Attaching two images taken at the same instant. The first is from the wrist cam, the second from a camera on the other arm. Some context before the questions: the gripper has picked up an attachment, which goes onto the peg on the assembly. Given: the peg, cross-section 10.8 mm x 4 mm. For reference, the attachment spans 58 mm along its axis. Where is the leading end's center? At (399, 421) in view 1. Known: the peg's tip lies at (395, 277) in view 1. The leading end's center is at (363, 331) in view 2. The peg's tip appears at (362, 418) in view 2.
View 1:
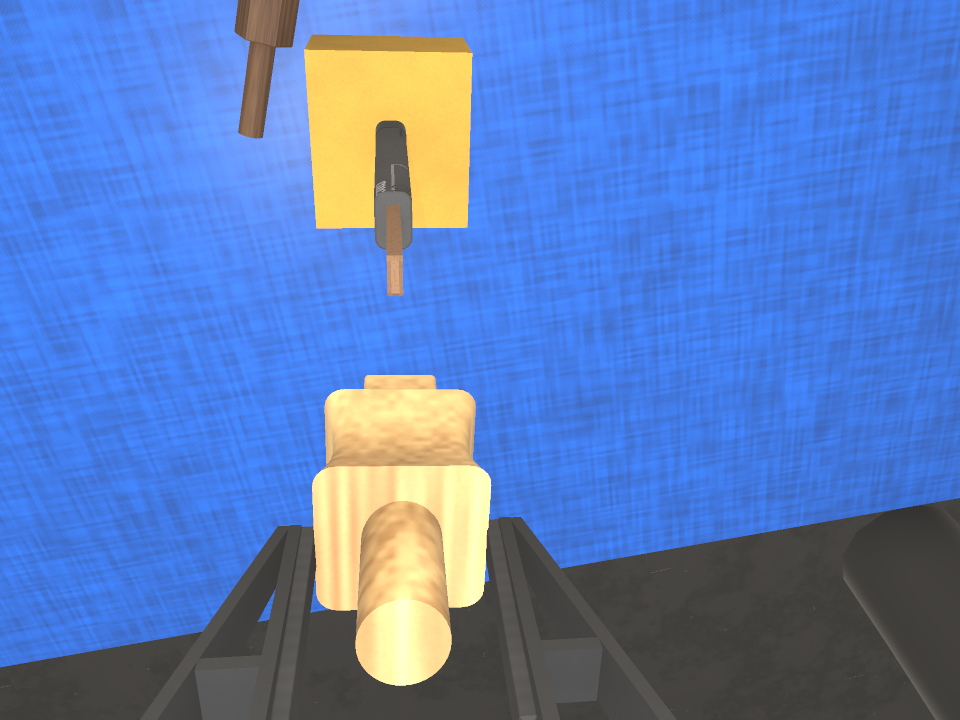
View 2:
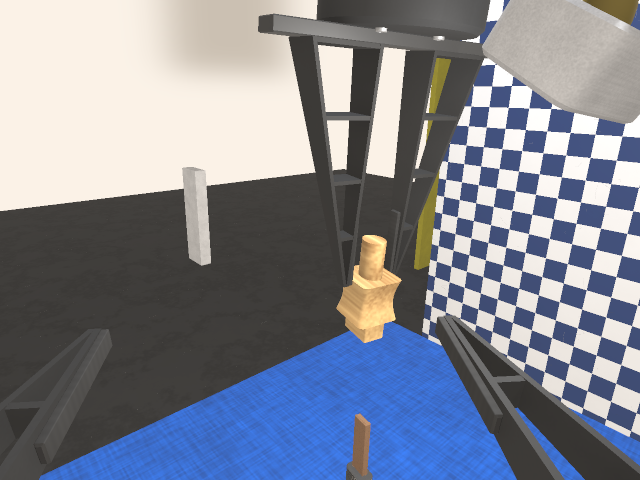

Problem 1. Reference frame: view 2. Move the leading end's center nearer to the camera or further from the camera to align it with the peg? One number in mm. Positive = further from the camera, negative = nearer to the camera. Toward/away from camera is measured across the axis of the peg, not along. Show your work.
View 2: leading end at (363, 331), peg at (362, 418)
View 1: leading end at (399, 421), peg at (395, 277)
Let g be the gap along the axis, d the offset away from view 2's camera, and s the offset to the right in view 2
s ≈ -2.9 mm
In view 2 it looks 46.5 mm out along the axis: 0.76 g + 0.65 d = 46.5
In view 1 it looks 0.0 mm across the axis (right is positive): -0.65 d - 0.76 s = 0.0
Solving: g = 58.3 mm, d = 3.4 mm
=> -3.4

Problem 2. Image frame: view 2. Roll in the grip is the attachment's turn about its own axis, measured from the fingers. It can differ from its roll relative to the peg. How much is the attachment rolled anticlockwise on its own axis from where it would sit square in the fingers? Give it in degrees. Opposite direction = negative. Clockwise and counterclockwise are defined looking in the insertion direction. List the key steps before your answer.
Across its leading end, its midline runs from (353, 334) to (372, 328)
Square in the fingers, that would run from (354, 334) to (372, 328)
So it's rolled about 2° clockwise
=> -2

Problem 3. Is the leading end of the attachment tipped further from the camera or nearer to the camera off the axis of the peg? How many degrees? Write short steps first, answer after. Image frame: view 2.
Leading end at (363, 331)
50 mm back along its center line: (372, 252)
If it were straight, that would be at (368, 250)
The difference has a component of 1.7 px nearer to the camera
At about 0.62 px/mm, that's 1.7 / 0.62 = 2.7 mm
Its rear end leans asin(2.7 / 50) = 3° that way, so its leading end points further from the camera
=> further, 3°

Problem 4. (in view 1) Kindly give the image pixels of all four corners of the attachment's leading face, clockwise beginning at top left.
(364, 374), (435, 374), (432, 465), (365, 466)

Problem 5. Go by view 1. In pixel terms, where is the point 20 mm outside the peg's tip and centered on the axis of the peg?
(396, 312)

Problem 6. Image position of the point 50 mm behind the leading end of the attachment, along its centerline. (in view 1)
(403, 601)

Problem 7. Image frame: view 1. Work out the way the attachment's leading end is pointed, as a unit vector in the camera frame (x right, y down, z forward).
[-0.10, -0.42, 0.90]

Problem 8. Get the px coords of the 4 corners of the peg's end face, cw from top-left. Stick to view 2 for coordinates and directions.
(355, 414), (360, 412), (370, 422), (365, 424)

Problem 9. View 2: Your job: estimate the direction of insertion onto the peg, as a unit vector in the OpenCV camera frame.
[-0.02, 0.95, 0.31]

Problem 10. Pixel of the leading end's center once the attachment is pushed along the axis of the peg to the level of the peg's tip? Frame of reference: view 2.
(358, 414)

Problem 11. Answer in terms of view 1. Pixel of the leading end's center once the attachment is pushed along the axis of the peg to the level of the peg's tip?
(395, 293)
